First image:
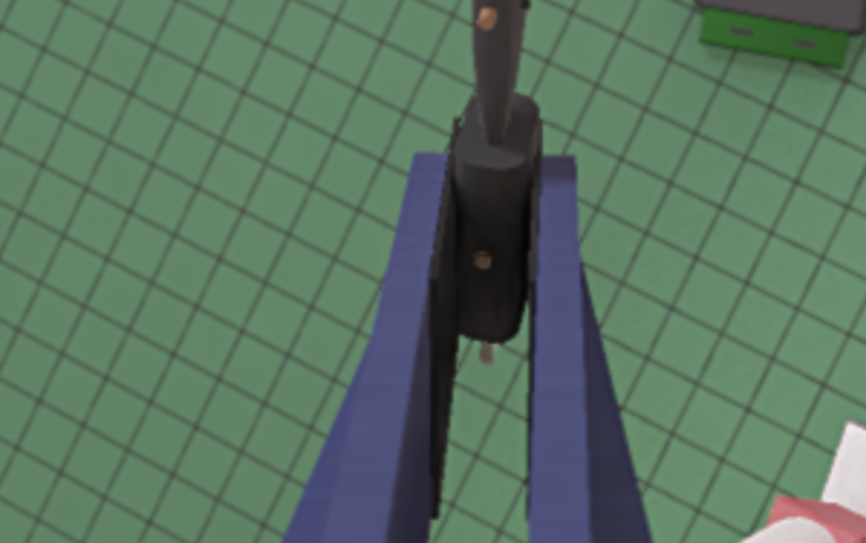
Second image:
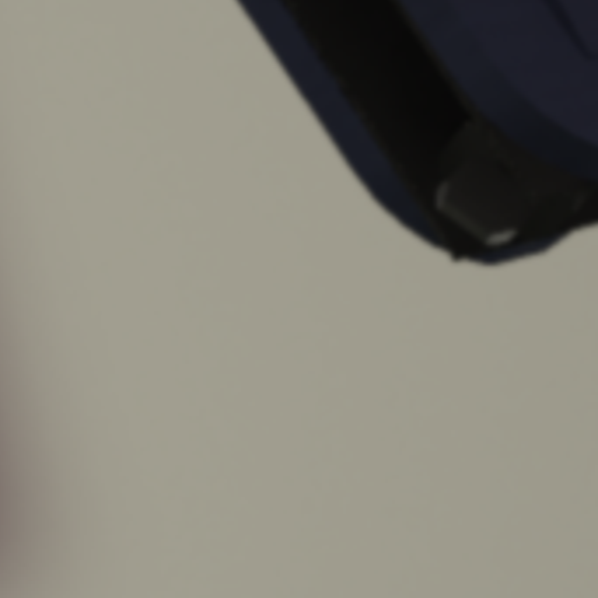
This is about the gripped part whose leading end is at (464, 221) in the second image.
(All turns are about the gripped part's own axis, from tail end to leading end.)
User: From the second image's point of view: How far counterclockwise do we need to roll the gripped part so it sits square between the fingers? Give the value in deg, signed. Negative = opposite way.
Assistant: -10
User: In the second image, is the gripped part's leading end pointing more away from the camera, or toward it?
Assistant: toward
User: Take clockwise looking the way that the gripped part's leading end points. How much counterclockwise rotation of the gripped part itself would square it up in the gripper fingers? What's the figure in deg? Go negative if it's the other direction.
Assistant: 10
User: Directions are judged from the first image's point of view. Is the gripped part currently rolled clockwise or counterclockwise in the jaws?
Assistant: clockwise
